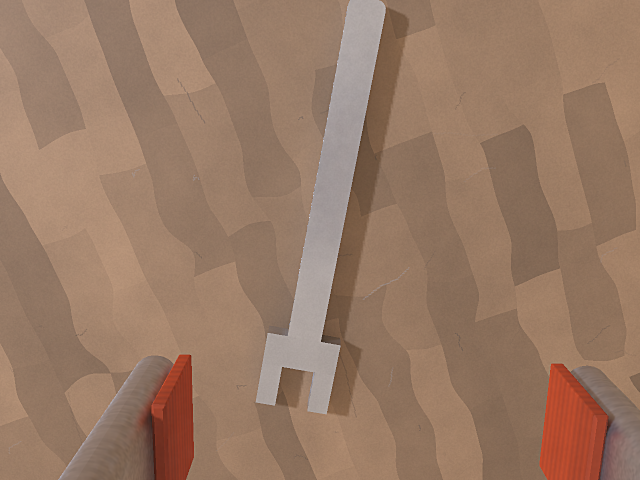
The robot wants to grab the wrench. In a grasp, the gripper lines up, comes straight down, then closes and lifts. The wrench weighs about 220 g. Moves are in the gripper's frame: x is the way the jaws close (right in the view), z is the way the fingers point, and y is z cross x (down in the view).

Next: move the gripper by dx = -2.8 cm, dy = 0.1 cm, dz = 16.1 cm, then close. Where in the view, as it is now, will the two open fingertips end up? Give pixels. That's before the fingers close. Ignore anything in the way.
[202, 229] and [356, 233]

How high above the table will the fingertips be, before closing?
0.4 cm

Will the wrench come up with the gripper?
Yes

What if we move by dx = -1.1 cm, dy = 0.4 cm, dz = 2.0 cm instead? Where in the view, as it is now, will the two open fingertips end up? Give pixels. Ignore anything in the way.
[163, 378] and [464, 385]

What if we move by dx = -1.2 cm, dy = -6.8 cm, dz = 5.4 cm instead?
[182, 54] and [451, 60]
